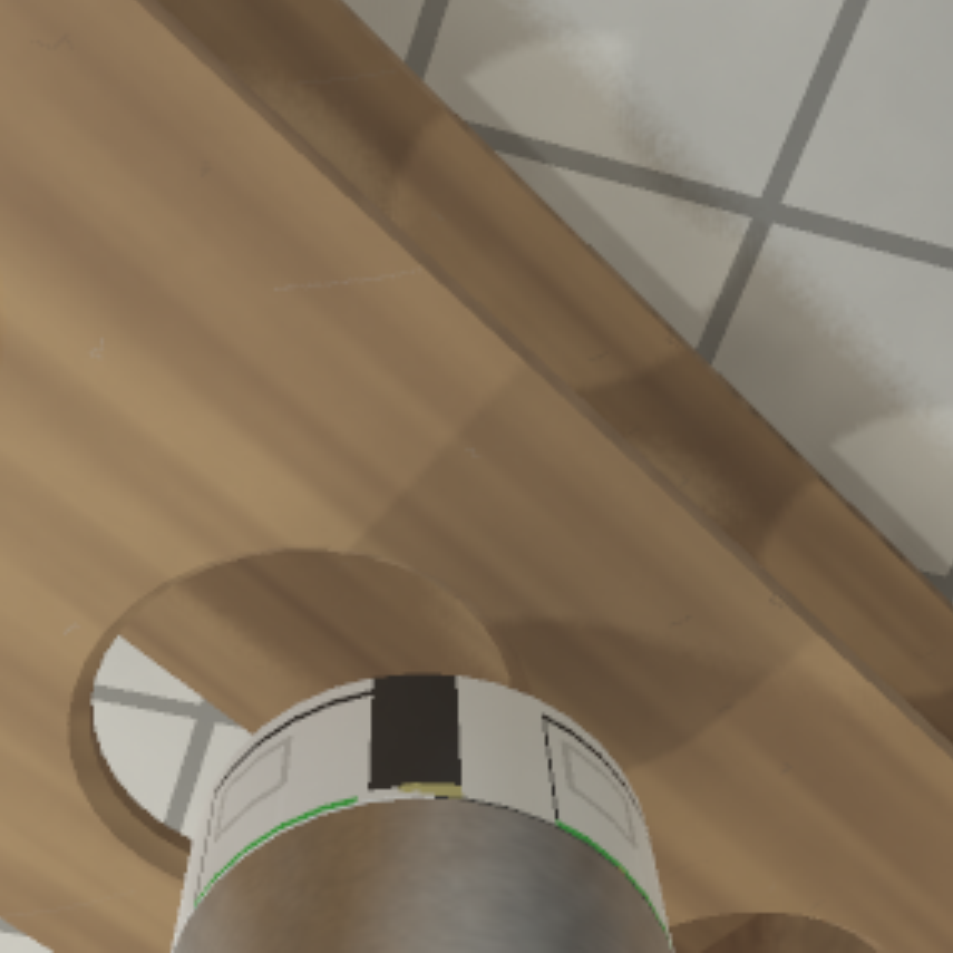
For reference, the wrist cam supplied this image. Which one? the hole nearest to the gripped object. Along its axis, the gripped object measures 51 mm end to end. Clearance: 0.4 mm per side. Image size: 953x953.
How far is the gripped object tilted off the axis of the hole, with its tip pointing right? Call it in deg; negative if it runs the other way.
3
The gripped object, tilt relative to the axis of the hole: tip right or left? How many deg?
Right, 3 degrees
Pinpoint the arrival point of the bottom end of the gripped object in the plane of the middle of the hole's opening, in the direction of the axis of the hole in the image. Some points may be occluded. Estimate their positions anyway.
(412, 732)
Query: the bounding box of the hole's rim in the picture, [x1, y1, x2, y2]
[87, 564, 514, 890]
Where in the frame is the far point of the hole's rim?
(309, 890)
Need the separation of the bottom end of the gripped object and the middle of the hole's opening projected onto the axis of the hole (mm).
10 mm
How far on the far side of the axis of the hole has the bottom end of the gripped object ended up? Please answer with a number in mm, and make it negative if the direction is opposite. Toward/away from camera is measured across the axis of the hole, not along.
0
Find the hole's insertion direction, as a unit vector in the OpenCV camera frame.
[-0.06, -0.40, 0.92]
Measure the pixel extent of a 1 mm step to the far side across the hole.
12.3
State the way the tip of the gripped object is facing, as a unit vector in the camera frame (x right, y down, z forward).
[-0.01, -0.27, 0.96]
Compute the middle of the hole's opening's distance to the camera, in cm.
10.3 cm
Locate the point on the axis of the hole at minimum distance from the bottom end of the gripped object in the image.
(299, 873)
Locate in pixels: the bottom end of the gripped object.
(421, 868)
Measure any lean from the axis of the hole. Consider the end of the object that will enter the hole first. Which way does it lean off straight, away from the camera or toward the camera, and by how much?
Away from the camera, 8°
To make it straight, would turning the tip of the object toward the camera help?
Yes
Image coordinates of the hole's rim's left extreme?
(87, 744)
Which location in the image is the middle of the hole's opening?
(303, 735)
